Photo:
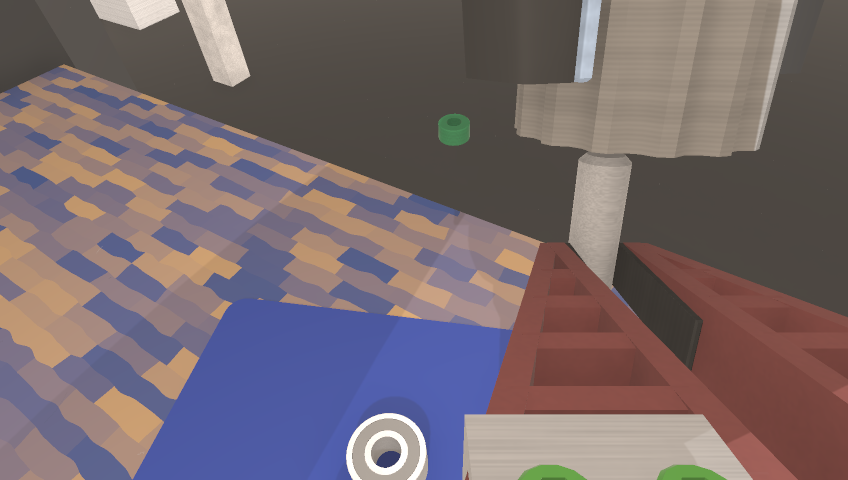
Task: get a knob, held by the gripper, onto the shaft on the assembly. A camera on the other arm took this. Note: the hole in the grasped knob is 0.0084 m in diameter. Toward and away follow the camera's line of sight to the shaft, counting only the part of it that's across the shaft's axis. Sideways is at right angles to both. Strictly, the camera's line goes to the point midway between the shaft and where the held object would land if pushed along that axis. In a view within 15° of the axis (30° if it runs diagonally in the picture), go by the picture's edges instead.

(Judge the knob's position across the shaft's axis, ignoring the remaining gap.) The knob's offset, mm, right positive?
2.7 mm
